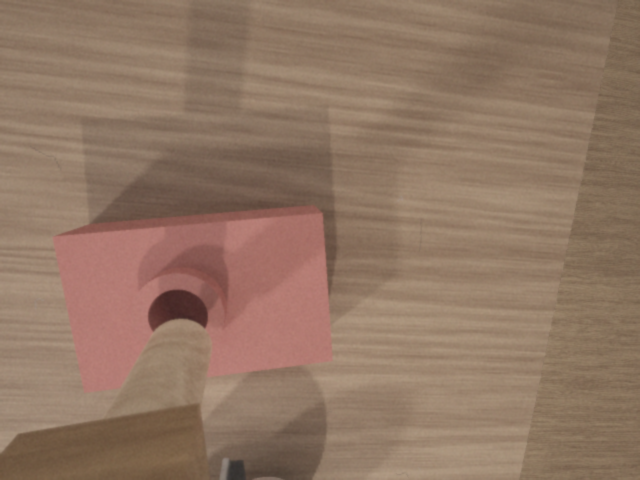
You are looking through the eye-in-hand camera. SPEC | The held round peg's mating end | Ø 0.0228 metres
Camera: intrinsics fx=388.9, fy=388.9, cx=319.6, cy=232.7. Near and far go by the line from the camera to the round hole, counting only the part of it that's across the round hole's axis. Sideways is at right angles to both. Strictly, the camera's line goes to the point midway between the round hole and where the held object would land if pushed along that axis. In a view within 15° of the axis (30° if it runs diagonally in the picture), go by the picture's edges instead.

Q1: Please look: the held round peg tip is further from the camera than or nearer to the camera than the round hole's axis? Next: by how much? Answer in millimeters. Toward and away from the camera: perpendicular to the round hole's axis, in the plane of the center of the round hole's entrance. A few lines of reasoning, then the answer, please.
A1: Tip at [181, 346], round hole at [178, 317]
Gap along the axis ≈ 11.0 mm
Pushed straight in, it lands at [187, 334]
Its miss has a component of 11.7 px further from the camera
Scale that way ≈ 2.4 px/mm
Offset = 11.7 / 2.4 = 4.9 mm
Answer: Further, 4.9 mm
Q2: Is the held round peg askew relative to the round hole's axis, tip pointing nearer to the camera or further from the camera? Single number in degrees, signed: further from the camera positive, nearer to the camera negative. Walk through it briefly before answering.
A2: If it were straight, the held round peg would be seen about 29° from end-on
It's seen about 25° from end-on
Its back end leans 29 - 25 = 4° nearer to the camera, so its tip points further from the camera
Answer: +4
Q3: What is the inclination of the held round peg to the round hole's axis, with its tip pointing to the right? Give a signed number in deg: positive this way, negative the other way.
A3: -2
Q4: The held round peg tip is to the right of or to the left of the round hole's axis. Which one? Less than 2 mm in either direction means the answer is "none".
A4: Right
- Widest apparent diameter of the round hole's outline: 60 px
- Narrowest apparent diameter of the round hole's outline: 55 px
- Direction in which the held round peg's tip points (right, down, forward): [-0.18, -0.15, 0.97]
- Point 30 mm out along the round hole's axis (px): [156, 353]
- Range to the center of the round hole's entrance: 16.8 cm
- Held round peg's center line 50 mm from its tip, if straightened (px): [135, 440]
